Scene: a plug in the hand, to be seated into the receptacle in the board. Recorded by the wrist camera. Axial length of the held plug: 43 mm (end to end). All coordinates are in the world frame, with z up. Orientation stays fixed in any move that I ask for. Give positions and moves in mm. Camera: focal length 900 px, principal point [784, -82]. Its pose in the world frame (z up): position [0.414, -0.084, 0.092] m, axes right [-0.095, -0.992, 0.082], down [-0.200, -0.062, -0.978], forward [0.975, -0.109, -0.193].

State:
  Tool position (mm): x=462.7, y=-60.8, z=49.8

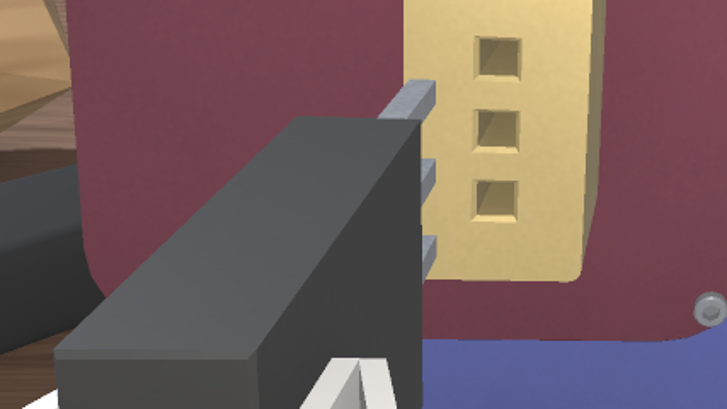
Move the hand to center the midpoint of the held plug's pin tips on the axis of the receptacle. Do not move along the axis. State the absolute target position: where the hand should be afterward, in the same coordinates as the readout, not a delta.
x=462.7, y=-65.8, z=50.1
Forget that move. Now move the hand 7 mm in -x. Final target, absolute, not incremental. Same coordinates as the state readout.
x=455.7, y=-60.8, z=49.8
